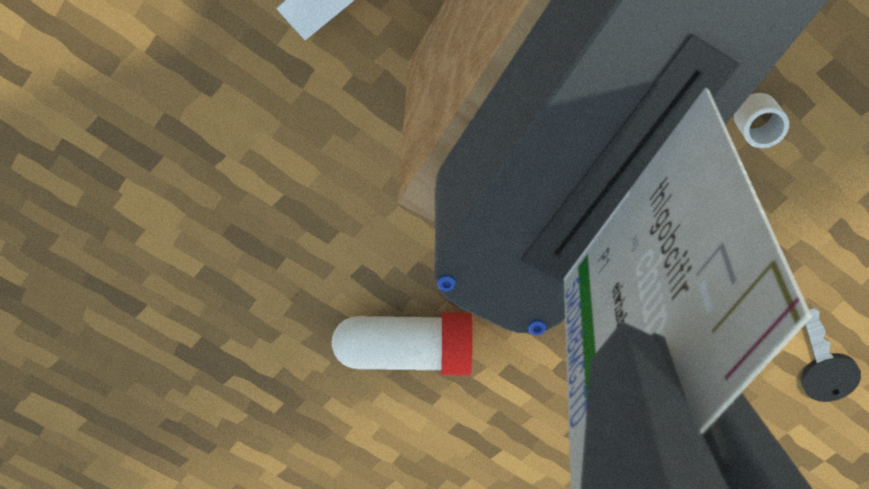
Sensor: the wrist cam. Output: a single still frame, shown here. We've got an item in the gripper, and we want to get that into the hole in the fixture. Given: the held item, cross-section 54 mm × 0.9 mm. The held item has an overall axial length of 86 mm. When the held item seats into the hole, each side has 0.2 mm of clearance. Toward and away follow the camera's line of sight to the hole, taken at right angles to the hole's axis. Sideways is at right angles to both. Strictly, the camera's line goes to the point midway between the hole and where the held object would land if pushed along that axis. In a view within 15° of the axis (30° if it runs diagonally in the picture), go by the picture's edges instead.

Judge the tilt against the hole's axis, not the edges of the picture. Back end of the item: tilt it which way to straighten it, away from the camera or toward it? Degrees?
Away from the camera, 5.0°
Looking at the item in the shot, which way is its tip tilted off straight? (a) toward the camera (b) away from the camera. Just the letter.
b
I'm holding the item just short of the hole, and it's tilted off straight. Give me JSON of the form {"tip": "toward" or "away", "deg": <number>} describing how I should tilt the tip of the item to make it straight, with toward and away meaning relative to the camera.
{"tip": "toward", "deg": 5.0}
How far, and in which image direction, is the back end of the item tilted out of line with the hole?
4.1° to the left
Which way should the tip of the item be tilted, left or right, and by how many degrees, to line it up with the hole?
Left, 4.1 degrees
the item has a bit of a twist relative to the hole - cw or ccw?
ccw
